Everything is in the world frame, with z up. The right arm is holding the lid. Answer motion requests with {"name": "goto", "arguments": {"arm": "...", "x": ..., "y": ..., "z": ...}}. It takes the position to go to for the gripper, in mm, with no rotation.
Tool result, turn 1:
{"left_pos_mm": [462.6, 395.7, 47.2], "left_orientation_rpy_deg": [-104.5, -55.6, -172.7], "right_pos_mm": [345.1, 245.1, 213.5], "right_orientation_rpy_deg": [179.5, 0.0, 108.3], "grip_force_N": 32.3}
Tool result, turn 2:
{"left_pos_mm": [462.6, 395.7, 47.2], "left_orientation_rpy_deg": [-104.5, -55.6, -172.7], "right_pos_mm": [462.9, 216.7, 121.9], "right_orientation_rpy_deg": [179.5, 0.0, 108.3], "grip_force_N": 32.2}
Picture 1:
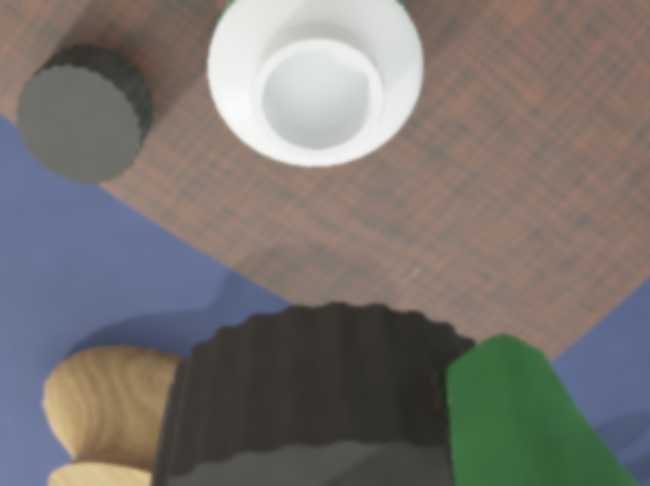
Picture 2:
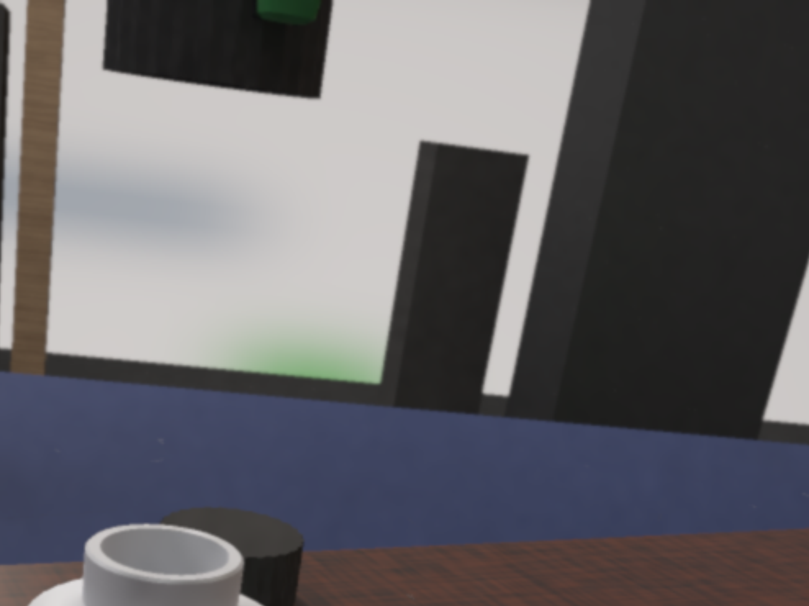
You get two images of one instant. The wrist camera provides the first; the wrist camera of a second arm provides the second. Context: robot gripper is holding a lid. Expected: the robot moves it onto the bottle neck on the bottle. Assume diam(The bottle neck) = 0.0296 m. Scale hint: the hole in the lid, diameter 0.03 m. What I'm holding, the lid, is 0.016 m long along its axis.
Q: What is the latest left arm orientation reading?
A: [-104.5, -55.6, -172.7]
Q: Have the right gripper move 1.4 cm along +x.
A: {"name": "goto", "arguments": {"arm": "right", "x": 476.9, "y": 216.7, "z": 121.9}}
